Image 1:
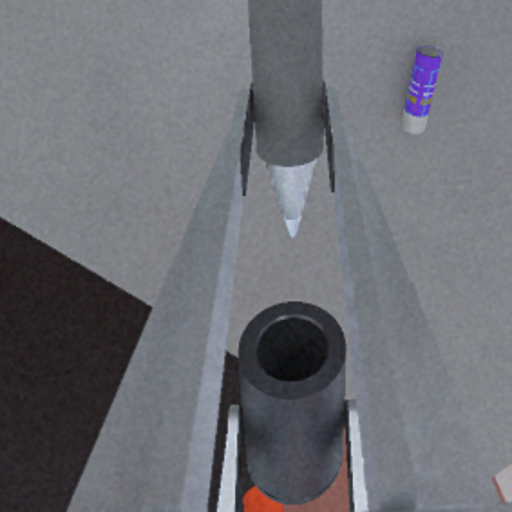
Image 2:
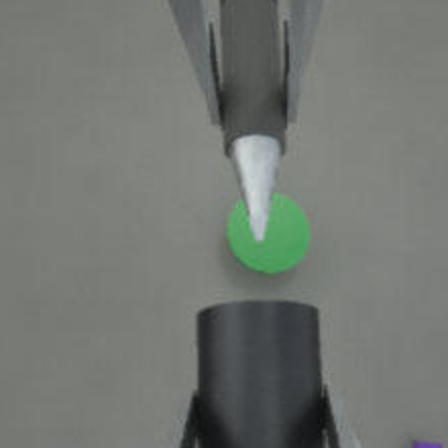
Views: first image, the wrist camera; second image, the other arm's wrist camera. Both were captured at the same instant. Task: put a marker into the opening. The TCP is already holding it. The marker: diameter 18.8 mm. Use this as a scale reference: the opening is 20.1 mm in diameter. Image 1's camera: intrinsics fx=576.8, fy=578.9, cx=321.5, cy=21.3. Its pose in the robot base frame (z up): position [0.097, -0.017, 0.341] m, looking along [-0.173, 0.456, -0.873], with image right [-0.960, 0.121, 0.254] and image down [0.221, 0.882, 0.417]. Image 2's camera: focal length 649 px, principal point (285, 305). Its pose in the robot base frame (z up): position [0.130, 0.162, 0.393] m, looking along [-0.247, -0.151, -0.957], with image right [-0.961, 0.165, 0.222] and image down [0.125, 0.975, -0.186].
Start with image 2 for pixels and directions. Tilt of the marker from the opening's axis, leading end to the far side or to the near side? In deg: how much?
Near side, 3 deg
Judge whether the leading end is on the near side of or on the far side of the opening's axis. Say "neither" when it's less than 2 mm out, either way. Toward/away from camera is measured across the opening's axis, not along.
Far side
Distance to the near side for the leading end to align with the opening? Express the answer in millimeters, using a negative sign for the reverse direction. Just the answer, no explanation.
16.7
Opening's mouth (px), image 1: (292, 346)
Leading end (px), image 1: (293, 234)
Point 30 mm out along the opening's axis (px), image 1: (290, 266)
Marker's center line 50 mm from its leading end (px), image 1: (287, 80)
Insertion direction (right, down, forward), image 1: [0.00, 0.92, 0.38]
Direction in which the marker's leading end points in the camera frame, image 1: [0.01, 0.94, 0.34]
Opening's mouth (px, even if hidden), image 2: (258, 314)
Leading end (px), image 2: (259, 241)
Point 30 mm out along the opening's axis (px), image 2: (254, 203)
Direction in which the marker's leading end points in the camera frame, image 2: [0.05, 0.96, -0.28]
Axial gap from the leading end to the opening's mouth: 25.3 mm
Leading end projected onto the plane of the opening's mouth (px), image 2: (261, 327)
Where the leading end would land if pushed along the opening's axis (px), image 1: (294, 297)
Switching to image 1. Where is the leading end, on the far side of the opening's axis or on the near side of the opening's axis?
Far side
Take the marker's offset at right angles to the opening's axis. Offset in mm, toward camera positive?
-16.7 mm
